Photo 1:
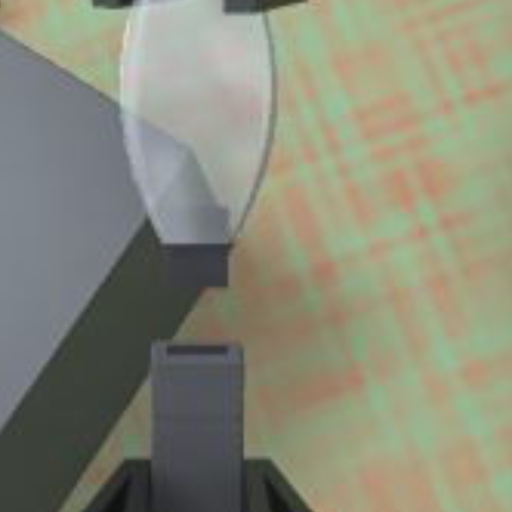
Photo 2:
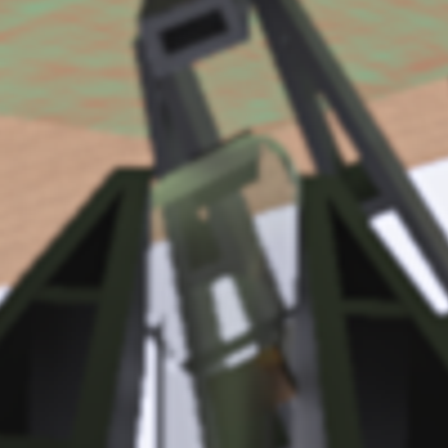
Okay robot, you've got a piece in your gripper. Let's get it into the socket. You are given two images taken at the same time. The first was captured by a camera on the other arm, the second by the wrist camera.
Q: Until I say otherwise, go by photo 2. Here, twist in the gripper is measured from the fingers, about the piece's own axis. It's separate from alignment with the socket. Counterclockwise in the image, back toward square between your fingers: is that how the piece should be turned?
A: No
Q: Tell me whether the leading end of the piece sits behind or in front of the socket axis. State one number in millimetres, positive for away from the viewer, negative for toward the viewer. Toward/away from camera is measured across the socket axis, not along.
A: 7.9
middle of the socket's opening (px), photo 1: [197, 350]
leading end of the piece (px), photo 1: [197, 285]
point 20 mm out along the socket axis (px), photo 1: [197, 174]
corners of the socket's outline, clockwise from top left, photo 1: [166, 345], [227, 345], [228, 354], [166, 354]
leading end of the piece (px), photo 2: [225, 151]
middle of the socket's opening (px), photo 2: [193, 31]
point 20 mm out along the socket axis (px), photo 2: [186, 98]
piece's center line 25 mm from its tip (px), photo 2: [221, 267]
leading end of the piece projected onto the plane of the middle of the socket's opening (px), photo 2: [226, 114]
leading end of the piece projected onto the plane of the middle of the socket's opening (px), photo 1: [197, 382]
